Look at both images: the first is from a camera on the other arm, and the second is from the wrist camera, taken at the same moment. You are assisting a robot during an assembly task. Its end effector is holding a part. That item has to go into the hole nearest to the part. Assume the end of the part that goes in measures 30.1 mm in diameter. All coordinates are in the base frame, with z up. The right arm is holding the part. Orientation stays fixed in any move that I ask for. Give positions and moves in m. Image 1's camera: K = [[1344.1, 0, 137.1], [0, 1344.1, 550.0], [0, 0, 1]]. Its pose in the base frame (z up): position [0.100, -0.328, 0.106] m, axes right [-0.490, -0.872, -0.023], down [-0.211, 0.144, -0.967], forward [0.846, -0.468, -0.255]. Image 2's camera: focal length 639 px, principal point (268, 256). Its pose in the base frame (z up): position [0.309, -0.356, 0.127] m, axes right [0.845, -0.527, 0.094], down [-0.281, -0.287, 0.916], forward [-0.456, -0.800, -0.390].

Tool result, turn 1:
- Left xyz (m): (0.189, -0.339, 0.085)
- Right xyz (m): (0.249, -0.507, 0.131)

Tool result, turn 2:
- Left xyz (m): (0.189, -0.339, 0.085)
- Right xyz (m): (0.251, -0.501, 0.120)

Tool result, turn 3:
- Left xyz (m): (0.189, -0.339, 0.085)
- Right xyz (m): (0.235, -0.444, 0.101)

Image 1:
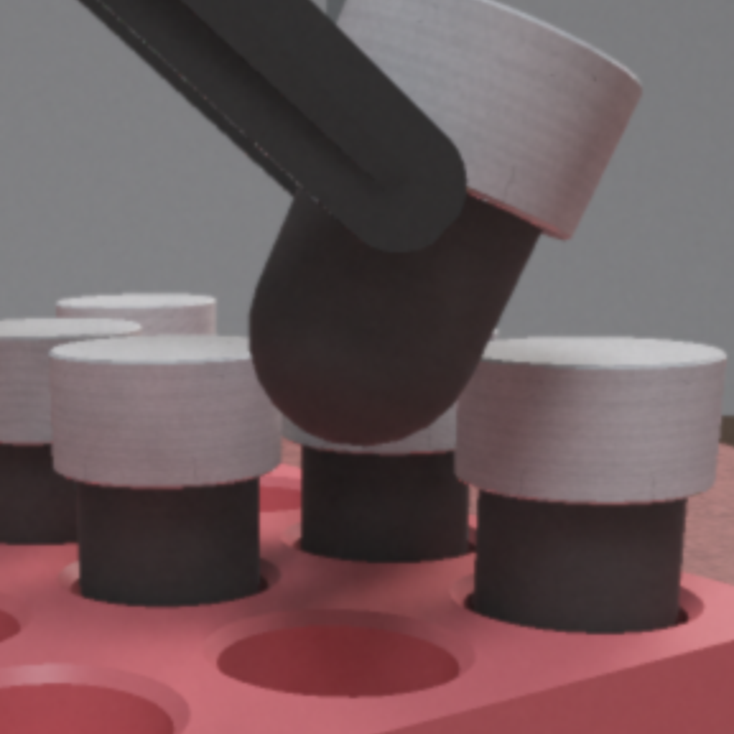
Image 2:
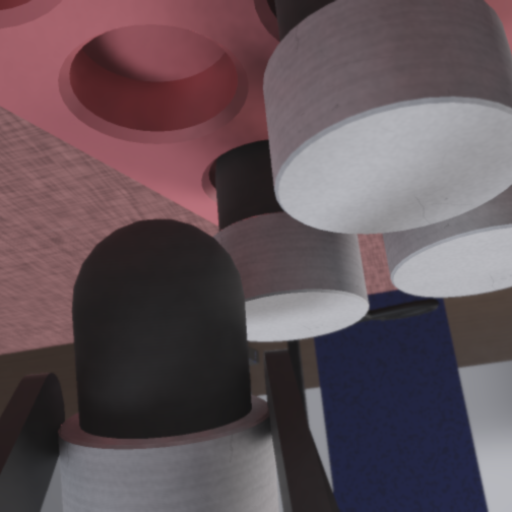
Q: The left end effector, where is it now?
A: (0.189, -0.339, 0.085)
